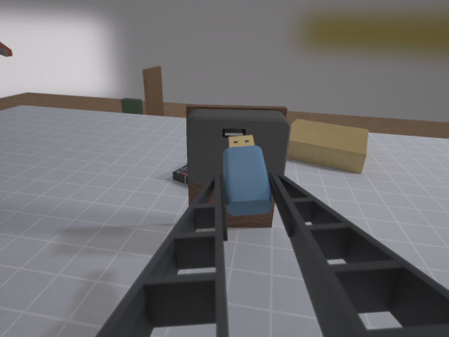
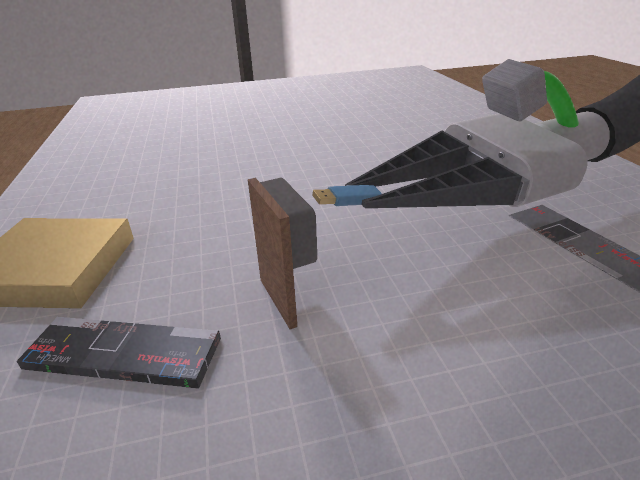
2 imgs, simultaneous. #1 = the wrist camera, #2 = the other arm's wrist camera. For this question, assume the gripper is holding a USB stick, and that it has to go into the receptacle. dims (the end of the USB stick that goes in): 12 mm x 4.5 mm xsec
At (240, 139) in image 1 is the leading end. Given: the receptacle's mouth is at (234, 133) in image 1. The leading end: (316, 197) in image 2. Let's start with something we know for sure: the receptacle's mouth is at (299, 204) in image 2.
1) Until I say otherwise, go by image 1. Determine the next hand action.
Swing the USB stick's tail end 4° right and 10° toward the camera, pivoting on its leading end. Turn it 7° clockwise, as seen from its tail end. Shift the USB stick 2.5 mm left. Then slide it straight in.
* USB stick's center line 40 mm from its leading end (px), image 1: (247, 193)
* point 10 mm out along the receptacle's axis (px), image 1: (235, 139)
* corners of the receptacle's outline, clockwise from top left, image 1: (222, 128), (245, 128), (245, 137), (222, 137)
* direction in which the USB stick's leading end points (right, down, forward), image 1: [-0.02, -0.60, 0.80]
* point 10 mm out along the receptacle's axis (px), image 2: (314, 200)
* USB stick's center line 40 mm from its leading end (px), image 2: (367, 194)
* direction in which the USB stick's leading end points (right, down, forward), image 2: [-0.90, 0.08, -0.42]
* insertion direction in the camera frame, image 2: [-0.91, 0.26, -0.34]
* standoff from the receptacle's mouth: 12.6 mm
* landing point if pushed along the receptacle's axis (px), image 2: (298, 201)
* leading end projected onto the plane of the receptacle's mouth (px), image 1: (238, 131)

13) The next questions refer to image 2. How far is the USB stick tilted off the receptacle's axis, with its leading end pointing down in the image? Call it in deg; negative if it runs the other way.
-10

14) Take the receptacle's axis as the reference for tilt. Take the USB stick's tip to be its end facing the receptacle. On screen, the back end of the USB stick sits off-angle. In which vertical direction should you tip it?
Up

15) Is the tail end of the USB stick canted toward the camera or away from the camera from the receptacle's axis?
away

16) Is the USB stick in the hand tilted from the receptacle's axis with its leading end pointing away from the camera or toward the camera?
toward
